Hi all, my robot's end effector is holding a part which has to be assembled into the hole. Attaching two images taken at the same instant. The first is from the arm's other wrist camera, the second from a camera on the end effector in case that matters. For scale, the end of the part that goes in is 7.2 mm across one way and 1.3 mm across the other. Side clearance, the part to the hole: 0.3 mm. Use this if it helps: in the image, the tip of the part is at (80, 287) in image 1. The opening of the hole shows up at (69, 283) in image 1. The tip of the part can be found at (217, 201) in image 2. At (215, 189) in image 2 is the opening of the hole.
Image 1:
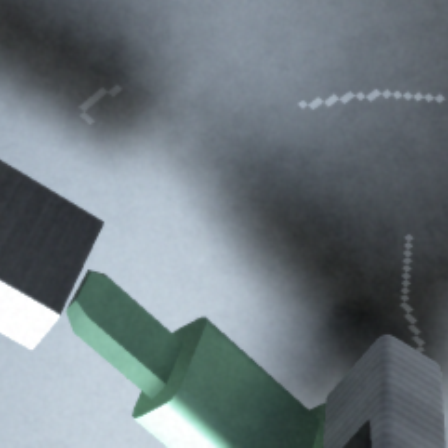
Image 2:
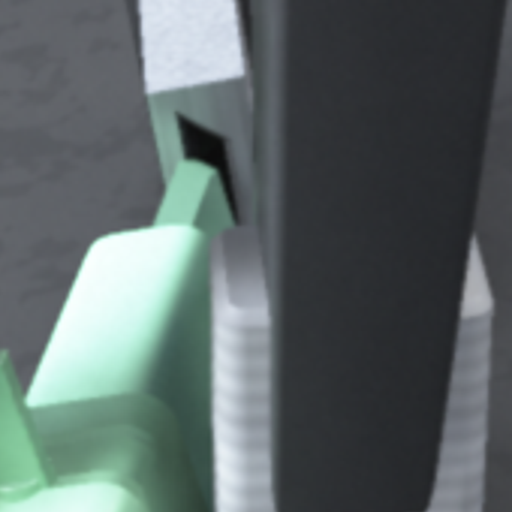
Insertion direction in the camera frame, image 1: [-0.80, -0.56, -0.22]

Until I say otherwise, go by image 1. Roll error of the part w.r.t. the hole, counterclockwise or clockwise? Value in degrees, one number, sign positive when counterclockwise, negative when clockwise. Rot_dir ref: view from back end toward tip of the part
7

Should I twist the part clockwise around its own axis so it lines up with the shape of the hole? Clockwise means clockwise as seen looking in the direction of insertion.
Yes
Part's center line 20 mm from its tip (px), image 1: (229, 417)

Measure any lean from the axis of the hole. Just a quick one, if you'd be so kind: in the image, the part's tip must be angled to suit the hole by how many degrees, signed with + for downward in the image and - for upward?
+10°

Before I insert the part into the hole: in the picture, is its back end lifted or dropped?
Dropped
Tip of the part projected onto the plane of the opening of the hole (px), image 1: (70, 282)

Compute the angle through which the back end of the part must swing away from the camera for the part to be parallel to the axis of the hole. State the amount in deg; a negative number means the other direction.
-10
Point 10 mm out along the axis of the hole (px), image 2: (225, 284)
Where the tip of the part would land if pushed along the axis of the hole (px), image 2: (216, 191)
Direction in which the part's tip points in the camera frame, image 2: [0.22, -0.58, 0.78]

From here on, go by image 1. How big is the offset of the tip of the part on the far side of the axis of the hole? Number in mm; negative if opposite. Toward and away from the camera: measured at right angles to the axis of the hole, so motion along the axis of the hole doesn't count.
0.1
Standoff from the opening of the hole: 1.0 mm
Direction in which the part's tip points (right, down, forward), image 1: [-0.64, -0.71, -0.31]
